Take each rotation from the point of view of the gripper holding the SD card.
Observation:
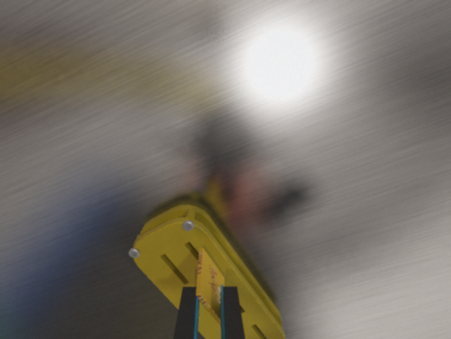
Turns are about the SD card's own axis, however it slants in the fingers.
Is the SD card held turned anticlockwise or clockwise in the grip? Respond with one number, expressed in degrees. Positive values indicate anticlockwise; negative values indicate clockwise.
30
